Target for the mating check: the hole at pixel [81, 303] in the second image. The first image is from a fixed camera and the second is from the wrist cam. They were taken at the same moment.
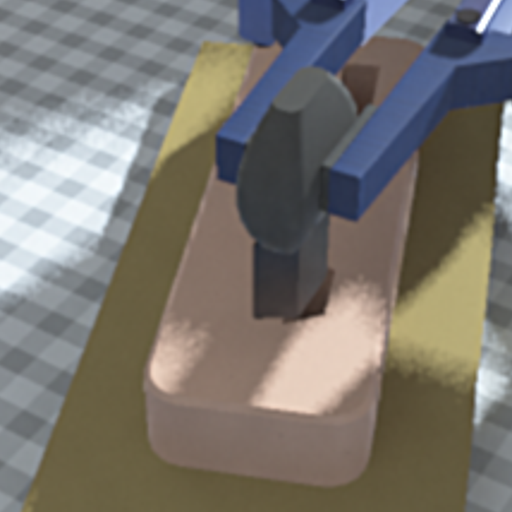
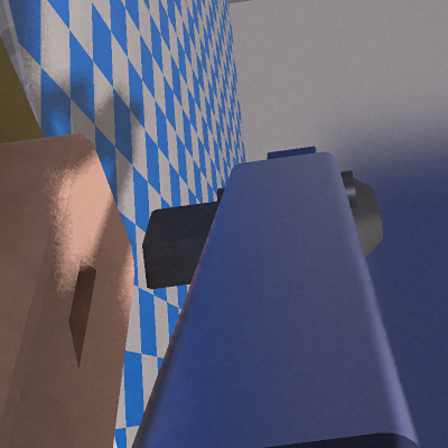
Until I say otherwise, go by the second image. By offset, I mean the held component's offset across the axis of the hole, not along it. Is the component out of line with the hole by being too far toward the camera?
No
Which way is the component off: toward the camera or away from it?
Away from the camera, 9.8 mm.
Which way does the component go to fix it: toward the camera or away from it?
Toward the camera, 9.8 mm.
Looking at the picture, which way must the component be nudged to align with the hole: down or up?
Down
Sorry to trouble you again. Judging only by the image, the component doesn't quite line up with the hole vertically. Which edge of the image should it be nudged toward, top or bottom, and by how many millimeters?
Bottom, 8.9 mm
